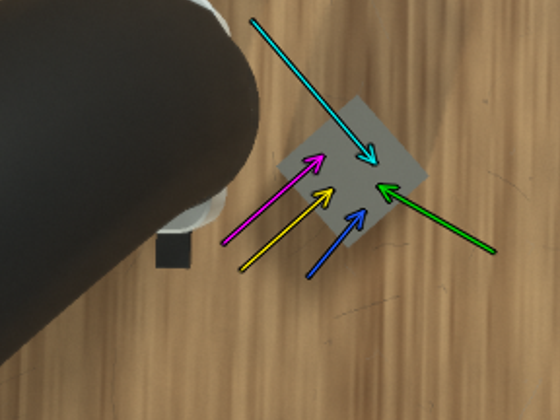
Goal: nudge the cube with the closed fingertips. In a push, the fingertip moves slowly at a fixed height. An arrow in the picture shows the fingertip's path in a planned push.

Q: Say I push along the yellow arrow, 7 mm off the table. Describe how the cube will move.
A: It slides along with almost no turn.
